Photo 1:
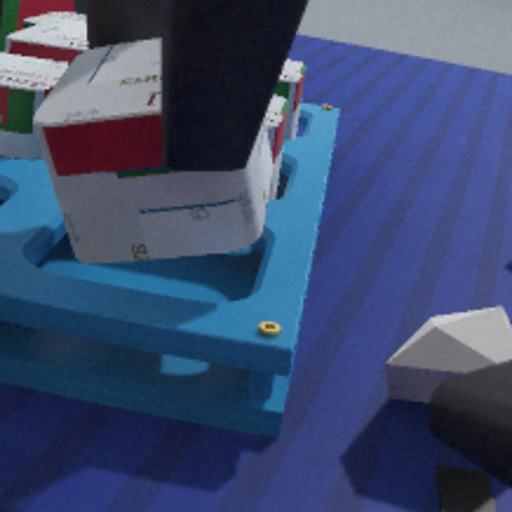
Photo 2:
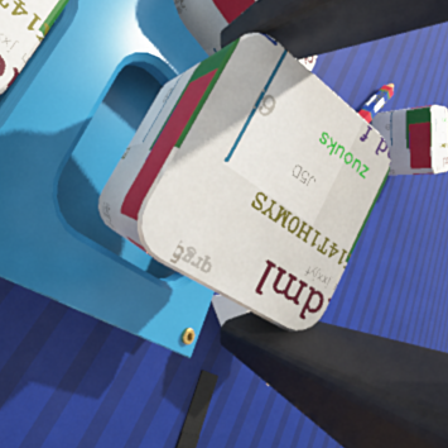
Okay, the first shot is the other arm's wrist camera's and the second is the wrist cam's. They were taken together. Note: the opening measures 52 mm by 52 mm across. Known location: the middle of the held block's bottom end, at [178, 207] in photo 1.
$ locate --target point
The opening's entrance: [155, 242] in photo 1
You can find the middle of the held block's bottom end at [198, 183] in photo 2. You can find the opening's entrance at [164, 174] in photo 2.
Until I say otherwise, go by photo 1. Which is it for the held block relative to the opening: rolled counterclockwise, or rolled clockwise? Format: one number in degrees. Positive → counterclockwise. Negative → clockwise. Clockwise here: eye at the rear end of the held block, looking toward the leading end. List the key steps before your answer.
Across its leading end, its midline runs from [94, 216] to [266, 199]
Matched to the opening, that would run from [94, 214] to [265, 200]
So it's rolled about 2° counterclockwise
Answer: 2

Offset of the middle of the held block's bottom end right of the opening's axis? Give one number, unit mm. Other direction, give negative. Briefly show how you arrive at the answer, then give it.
Leading end at [178, 207], opening at [155, 242]
Gap along the axis ≈ 9.8 mm
Pushed straight in, it lands at [173, 245]
Its miss has a component of 18.8 px right
Scale that way ≈ 4.12 px/mm
Offset = 18.8 / 4.12 = 4.6 mm
Answer: 4.6

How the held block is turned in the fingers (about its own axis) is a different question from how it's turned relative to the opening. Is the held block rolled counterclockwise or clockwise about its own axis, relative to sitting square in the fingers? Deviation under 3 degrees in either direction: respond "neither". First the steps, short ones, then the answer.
Across its leading end, its midline runs from [94, 216] to [266, 199]
Square in the fingers, that would run from [94, 239] to [258, 177]
So it's rolled about 30° clockwise
Answer: Clockwise

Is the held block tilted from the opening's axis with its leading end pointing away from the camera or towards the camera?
Away

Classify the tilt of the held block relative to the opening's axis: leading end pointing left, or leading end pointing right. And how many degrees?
18 degrees right

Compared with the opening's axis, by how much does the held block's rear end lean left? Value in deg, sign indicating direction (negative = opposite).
18

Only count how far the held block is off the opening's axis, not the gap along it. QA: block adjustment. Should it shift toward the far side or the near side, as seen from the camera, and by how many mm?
Far side, 1.0 mm
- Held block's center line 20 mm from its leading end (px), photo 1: [159, 133]
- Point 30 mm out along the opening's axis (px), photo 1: [167, 123]
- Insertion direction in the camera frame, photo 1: [-0.14, 0.96, 0.26]
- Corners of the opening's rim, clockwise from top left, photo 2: [139, 41], [241, 152], [186, 294], [43, 210]
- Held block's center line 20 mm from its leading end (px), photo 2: [238, 186]
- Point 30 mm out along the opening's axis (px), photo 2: [251, 170]
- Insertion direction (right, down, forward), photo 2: [-0.66, 0.00, 0.76]
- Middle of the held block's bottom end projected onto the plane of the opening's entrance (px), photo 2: [174, 183]
